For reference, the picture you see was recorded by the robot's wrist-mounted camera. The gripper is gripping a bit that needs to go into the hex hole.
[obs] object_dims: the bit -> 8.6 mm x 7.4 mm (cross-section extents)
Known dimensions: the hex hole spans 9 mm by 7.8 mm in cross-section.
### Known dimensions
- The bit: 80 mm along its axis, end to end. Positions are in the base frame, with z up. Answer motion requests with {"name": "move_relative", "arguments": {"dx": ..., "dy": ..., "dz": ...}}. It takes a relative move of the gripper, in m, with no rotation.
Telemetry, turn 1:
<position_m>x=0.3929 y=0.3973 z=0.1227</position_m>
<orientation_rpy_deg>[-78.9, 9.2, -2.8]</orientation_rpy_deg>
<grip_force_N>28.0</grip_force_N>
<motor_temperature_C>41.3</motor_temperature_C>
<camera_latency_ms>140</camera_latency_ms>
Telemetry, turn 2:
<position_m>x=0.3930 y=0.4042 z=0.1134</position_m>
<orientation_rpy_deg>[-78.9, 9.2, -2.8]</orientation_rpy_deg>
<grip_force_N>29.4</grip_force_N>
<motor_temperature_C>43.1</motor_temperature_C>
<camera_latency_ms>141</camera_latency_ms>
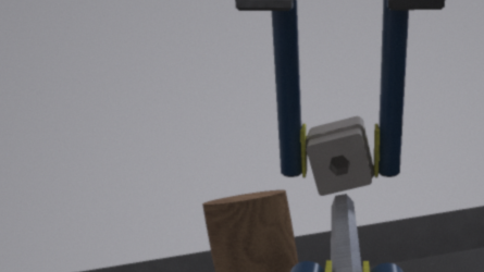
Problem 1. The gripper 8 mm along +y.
{"name": "move_relative", "arguments": {"dx": 0.0000, "dy": 0.0080, "dz": 0.0000}}
